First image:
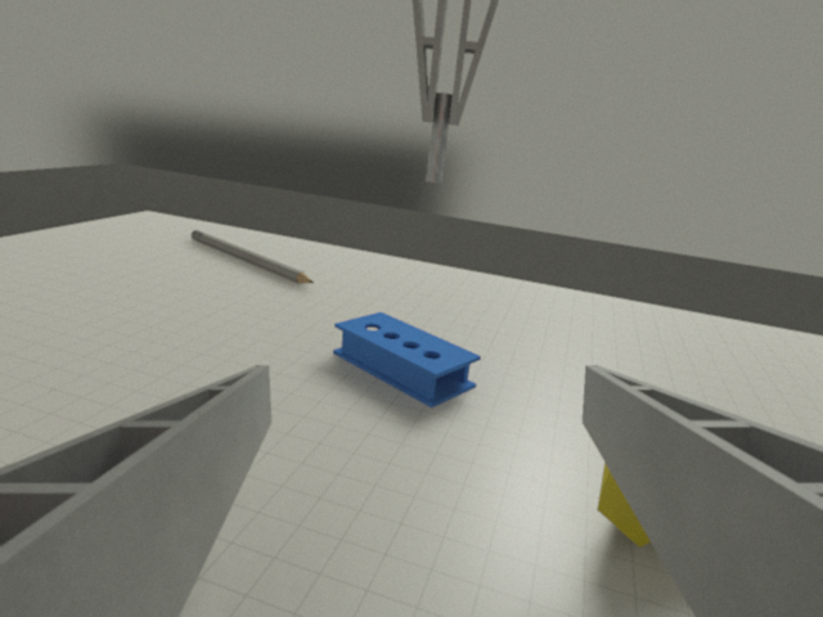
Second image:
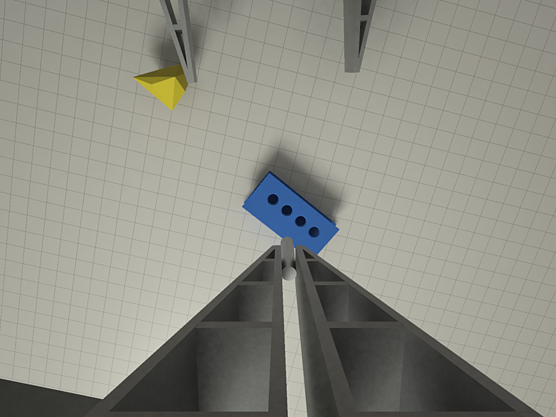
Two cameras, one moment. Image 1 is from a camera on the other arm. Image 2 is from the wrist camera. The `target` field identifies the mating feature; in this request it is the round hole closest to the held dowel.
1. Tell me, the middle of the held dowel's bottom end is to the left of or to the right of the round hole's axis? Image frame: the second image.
left
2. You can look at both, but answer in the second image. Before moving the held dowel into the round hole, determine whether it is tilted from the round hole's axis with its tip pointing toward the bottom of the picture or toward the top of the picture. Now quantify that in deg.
up, 4°
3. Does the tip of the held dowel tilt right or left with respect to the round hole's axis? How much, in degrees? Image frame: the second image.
0°
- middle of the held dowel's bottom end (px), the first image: (433, 182)
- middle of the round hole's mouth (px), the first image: (410, 344)
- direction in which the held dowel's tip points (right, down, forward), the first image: [-0.11, 0.96, 0.27]
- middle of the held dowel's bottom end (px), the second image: (286, 242)
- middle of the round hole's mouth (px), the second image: (286, 210)
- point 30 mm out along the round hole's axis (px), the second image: (288, 221)
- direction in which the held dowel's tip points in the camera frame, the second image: [0.00, -0.29, 0.96]
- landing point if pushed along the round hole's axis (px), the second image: (284, 210)
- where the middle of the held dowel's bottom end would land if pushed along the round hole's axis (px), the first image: (414, 345)
